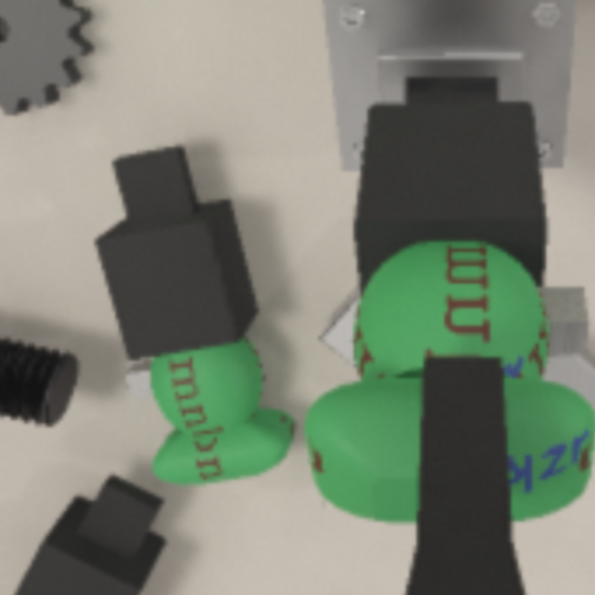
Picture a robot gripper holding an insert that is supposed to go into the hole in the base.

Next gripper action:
It's lined up and straight, so slide it straight in.
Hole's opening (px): (451, 94)
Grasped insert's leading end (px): (451, 104)
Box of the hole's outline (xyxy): [403, 76, 498, 111]
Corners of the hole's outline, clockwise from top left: (403, 77), (498, 76), (498, 110), (405, 111)
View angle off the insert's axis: 33 degrees
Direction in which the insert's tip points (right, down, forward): [0.01, -0.63, 0.77]
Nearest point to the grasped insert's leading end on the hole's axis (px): (451, 107)
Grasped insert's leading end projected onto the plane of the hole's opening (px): (451, 91)
